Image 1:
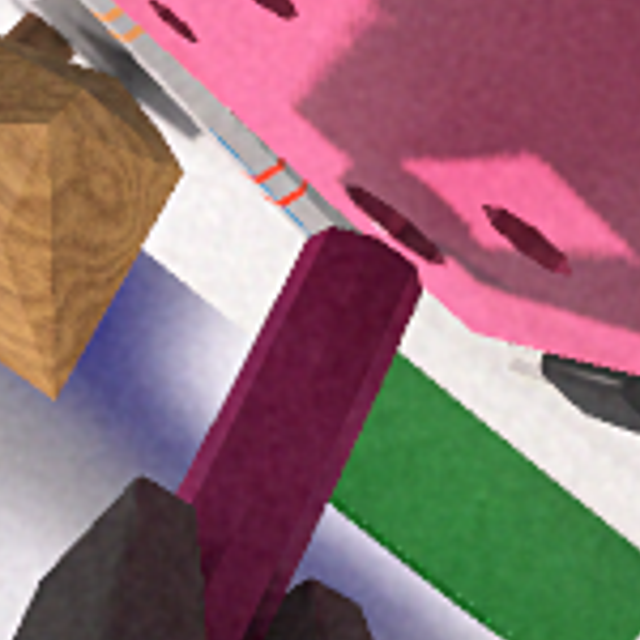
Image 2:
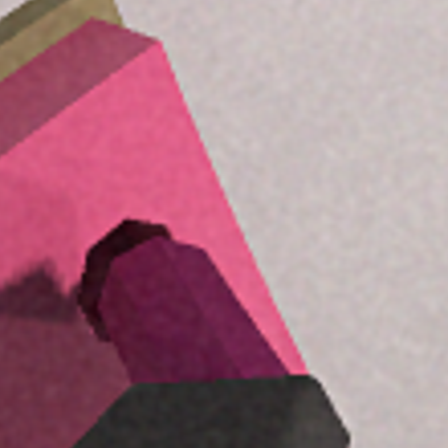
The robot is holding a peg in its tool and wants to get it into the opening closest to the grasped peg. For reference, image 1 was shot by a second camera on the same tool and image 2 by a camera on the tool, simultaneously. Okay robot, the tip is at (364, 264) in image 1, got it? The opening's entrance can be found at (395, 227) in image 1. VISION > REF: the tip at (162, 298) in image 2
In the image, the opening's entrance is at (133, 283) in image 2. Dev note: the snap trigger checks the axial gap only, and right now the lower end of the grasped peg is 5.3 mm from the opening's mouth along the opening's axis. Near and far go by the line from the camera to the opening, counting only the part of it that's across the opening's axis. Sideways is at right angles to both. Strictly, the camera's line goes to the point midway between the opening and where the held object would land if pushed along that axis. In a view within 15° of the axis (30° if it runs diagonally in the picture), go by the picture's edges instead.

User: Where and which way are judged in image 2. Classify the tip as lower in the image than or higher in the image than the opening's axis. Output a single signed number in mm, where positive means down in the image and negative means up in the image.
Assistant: -0.1
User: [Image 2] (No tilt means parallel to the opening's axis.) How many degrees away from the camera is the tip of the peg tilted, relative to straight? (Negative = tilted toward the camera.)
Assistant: 17°
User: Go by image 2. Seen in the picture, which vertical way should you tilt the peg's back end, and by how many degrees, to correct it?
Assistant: Up, 15°
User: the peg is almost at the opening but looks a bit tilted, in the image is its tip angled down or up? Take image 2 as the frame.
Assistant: its tip is angled up.
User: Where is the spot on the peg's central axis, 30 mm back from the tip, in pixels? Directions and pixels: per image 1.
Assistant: (248, 507)
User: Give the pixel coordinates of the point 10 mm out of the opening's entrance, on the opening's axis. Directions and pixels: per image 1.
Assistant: (337, 297)
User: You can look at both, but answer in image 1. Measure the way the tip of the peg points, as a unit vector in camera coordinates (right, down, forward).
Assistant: [0.43, -0.70, 0.57]
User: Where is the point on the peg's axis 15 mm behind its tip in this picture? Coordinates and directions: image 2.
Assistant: (199, 364)
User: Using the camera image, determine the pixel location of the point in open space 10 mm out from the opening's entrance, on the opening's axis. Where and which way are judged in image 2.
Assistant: (188, 313)
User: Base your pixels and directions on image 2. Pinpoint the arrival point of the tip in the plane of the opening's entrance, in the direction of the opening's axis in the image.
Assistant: (133, 283)
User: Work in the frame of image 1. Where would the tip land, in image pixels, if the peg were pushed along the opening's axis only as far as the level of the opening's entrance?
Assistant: (395, 227)
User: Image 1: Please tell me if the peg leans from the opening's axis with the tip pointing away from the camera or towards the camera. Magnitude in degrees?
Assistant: away, 18°
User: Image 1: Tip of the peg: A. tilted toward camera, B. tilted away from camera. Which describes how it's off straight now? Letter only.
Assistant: B
